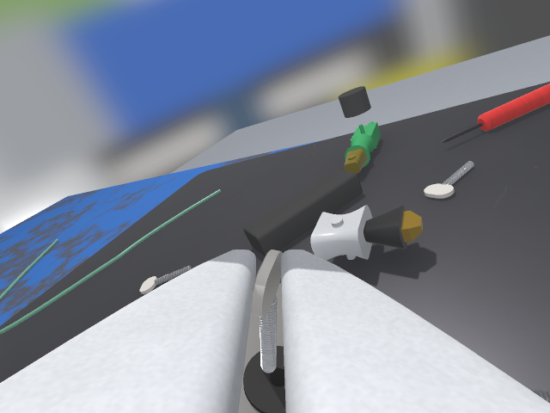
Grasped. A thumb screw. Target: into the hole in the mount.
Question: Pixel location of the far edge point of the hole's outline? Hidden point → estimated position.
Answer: x=278, y=368

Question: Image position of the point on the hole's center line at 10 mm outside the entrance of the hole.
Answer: x=279, y=352

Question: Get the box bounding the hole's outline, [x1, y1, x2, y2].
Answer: [269, 368, 288, 386]

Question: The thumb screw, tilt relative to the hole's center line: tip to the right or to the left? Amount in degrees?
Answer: 0.3° left

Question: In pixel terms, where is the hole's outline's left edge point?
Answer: x=269, y=377

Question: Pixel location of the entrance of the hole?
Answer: x=279, y=377

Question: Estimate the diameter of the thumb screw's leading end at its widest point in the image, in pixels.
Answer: 15

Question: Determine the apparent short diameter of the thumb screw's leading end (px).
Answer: 14

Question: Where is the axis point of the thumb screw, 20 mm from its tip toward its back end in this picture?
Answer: x=268, y=313

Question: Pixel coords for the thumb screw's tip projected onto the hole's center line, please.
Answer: x=279, y=376

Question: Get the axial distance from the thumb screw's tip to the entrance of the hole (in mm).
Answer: 0.2

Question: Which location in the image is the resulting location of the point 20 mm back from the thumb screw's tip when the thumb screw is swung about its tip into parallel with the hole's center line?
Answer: x=267, y=312

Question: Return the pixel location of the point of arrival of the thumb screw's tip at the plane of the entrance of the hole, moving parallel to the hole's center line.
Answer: x=268, y=366

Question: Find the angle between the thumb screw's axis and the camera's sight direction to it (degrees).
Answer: 32.0

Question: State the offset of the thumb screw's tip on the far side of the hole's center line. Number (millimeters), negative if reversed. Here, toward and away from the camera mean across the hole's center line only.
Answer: 2.9

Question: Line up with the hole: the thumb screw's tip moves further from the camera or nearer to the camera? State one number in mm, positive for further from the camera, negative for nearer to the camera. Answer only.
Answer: -2.9

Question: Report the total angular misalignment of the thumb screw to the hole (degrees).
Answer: 1.0
